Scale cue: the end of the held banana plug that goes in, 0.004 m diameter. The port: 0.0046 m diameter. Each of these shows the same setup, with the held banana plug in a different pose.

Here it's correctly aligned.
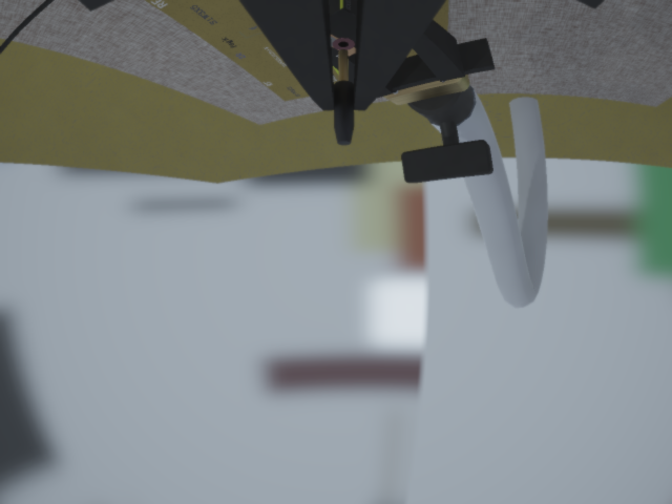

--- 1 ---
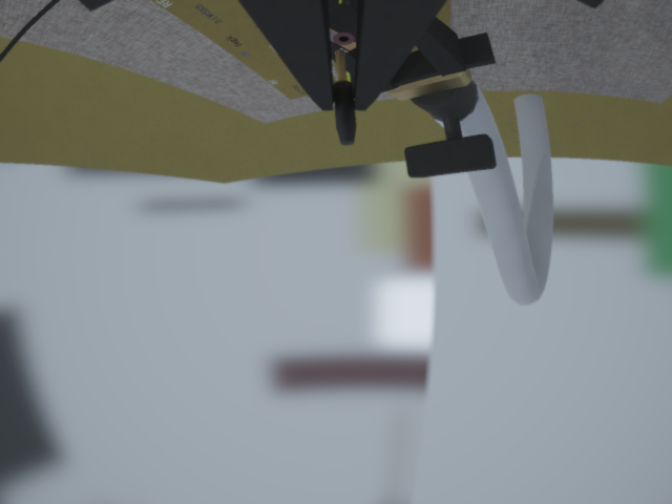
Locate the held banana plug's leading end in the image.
(339, 51)

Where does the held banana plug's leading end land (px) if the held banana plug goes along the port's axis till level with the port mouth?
(339, 37)

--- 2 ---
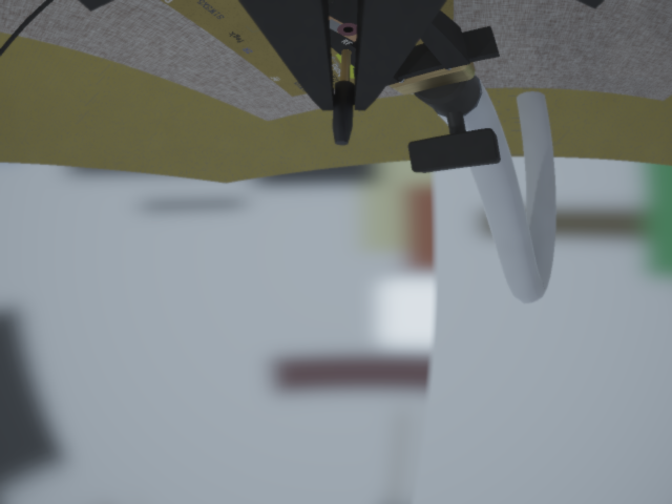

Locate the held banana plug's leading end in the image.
(346, 50)

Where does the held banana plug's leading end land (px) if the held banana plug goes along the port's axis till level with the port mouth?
(346, 31)

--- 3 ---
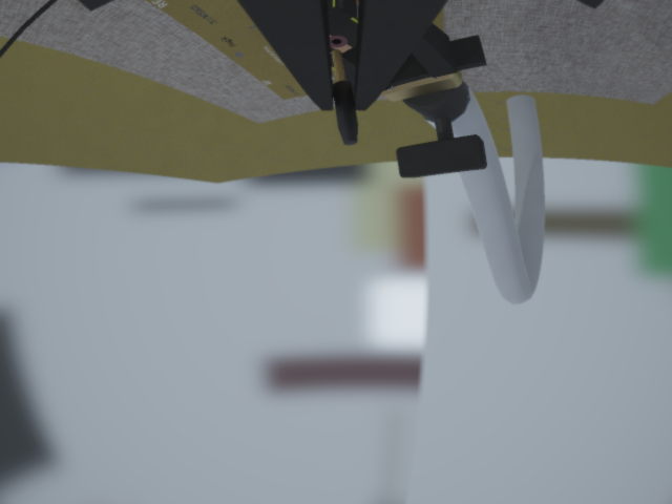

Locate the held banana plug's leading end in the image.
(336, 51)

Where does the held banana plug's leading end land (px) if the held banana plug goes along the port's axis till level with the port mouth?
(336, 36)

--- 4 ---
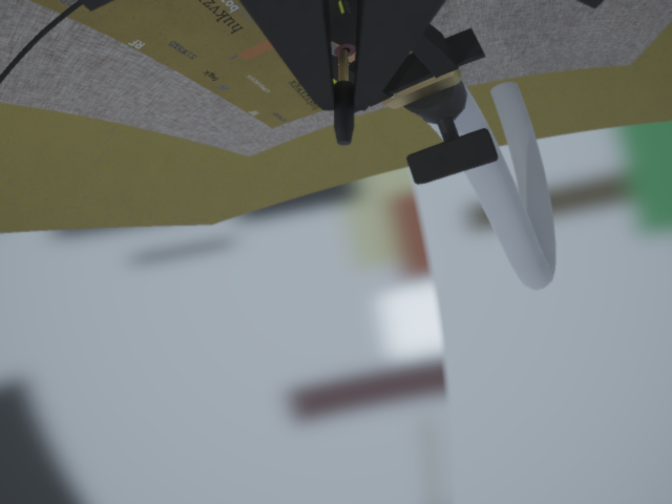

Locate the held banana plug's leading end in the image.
(343, 50)

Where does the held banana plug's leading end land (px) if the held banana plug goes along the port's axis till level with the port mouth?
(343, 50)
